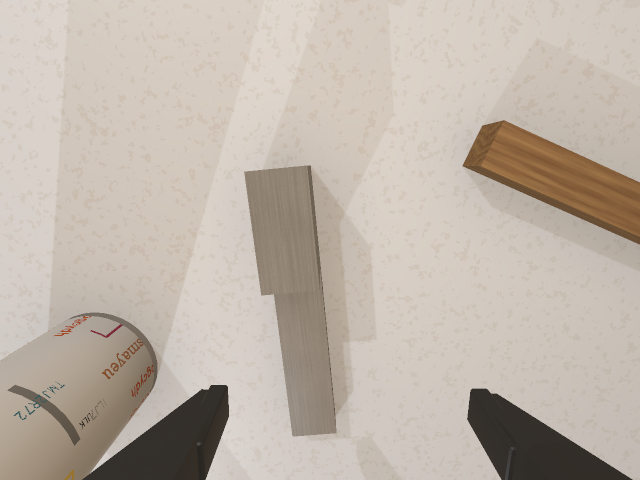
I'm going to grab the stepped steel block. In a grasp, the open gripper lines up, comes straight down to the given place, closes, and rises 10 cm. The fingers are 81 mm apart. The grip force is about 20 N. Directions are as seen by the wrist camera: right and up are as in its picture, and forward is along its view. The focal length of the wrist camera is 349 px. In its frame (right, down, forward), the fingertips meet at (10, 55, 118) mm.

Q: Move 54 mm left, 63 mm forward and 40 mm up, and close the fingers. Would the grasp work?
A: No.

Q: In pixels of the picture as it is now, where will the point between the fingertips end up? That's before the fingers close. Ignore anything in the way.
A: (235, 268)

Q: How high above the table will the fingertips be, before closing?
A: 14 mm

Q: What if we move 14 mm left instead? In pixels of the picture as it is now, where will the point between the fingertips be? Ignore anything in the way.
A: (308, 403)

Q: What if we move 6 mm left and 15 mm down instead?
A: (331, 447)

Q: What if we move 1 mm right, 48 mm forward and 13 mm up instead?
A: (341, 328)

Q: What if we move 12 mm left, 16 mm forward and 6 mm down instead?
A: (312, 398)
